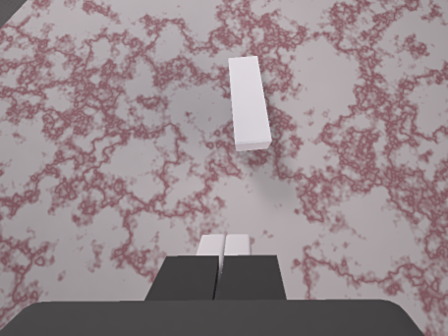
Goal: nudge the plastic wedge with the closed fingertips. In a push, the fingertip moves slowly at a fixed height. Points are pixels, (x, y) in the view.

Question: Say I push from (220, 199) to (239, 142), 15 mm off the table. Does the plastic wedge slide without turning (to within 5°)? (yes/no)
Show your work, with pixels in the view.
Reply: In the view, it goes mostly up.
The center of mass is at (248, 111).
The push's line passes through the center of mass.
Pushing up, through the center of mass, slides it with almost no turn.
Answer: yes
